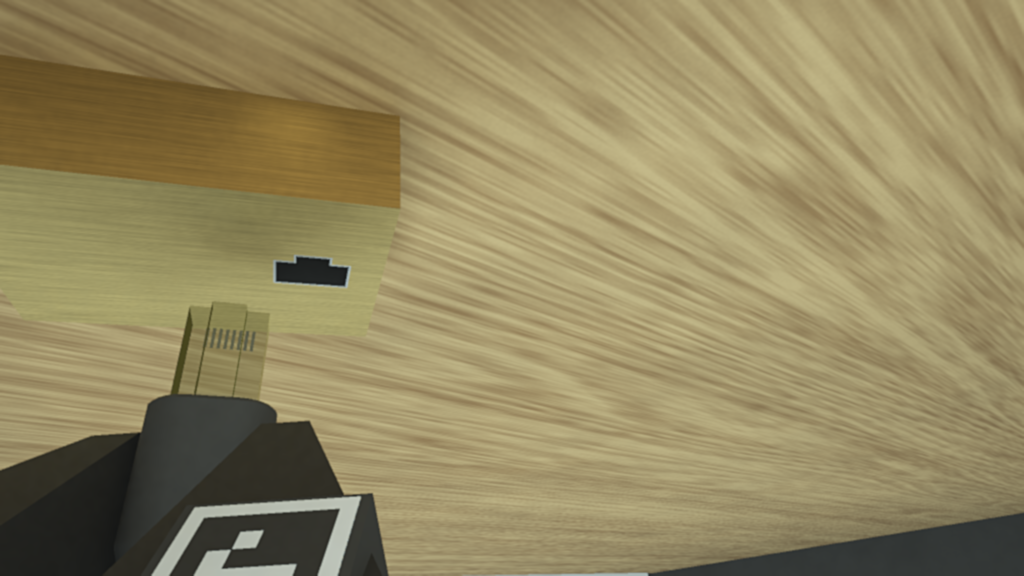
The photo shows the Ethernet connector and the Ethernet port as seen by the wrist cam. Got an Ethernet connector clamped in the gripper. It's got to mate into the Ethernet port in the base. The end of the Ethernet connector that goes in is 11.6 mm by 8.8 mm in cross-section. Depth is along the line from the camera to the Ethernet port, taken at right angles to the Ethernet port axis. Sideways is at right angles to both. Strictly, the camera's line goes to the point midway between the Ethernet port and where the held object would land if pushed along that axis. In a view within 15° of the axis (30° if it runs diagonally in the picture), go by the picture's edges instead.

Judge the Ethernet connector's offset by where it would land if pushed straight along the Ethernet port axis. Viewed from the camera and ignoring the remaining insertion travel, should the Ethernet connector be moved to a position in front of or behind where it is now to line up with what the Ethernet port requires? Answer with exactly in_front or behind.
behind

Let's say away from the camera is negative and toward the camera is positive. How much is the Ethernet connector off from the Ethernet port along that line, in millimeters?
+2 mm

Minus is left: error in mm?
-12 mm

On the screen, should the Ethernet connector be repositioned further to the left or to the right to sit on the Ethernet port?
It should be repositioned further to the right.

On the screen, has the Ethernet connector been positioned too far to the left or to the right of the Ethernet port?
It has been positioned too far to the left.

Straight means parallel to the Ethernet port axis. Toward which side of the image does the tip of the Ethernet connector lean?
Right

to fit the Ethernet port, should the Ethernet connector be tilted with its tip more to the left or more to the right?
left

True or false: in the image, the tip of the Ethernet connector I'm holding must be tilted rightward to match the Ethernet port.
False
